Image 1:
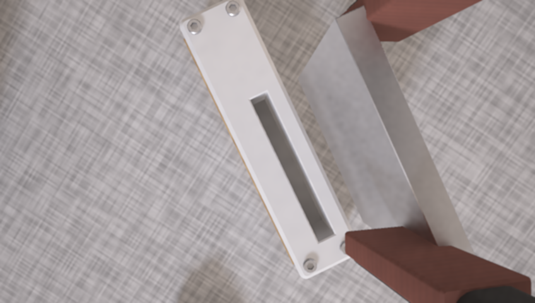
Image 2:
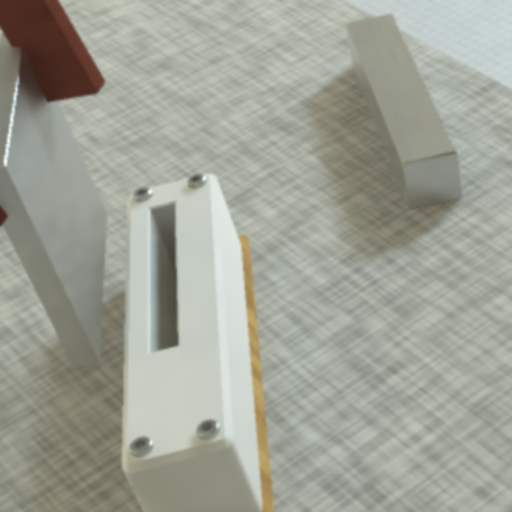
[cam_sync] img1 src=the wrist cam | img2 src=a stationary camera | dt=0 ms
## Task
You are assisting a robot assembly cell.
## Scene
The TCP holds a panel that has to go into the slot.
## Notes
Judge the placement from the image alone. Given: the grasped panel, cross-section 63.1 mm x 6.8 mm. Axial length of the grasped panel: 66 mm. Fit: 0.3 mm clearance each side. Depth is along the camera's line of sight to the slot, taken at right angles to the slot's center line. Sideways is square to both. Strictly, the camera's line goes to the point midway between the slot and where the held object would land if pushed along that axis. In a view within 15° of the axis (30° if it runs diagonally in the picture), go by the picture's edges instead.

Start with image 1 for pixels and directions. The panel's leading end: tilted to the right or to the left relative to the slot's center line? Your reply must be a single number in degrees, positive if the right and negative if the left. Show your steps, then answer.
Leading end at [338, 147]
50 mm back along its center line: [383, 148]
If it were straight, that would be at [385, 151]
The difference has a component of 1.8 px to the left
At about 3.82 px/mm, that's 1.8 / 3.82 = 0.5 mm
Its back end leans asin(0.5 / 50) = 1° that way, so its leading end points to the right
Final answer: 1
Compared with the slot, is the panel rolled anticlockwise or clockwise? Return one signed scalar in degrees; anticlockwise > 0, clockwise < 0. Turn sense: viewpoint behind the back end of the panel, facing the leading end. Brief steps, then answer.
Across its leading end, its midline runs from [305, 75] to [370, 218]
Matched to the slot, that would run from [304, 75] to [371, 217]
So it's rolled about 1° clockwise
Final answer: -1
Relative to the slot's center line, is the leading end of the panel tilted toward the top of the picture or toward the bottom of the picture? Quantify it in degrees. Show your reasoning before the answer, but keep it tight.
Leading end at [338, 147]
50 mm back along its center line: [383, 148]
If it were straight, that would be at [385, 151]
The difference has a component of 2.8 px toward the top of the picture
At about 3.88 px/mm, that's 2.8 / 3.88 = 0.7 mm
Its back end leans asin(0.7 / 50) = 1° that way, so its leading end points toward the bottom of the picture
Final answer: 1° down
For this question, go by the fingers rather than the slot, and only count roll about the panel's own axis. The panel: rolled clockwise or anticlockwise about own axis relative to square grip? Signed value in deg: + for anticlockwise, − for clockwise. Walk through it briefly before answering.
Across its leading end, its midline runs from [305, 75] to [370, 218]
Square in the fingers, that would run from [335, 68] to [340, 225]
So it's rolled about 23° anticlockwise
Final answer: 23
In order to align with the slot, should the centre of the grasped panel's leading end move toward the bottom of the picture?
yes
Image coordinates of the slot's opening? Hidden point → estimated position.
[292, 167]
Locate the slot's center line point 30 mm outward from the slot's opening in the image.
[303, 175]
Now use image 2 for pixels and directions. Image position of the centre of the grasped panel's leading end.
[91, 287]
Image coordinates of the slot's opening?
[162, 272]
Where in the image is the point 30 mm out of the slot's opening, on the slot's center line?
[128, 188]
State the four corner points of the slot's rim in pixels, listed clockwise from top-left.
[149, 208], [174, 202], [177, 344], [149, 351]
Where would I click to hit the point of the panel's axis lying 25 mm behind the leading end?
[60, 219]
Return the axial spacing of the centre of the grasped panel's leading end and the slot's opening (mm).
0.7
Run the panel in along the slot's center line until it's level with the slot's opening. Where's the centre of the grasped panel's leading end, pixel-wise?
[92, 289]
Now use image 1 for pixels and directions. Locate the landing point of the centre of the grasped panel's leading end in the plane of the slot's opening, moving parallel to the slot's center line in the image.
[337, 147]
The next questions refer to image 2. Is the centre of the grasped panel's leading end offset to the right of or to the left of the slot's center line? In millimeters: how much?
19.1 mm left
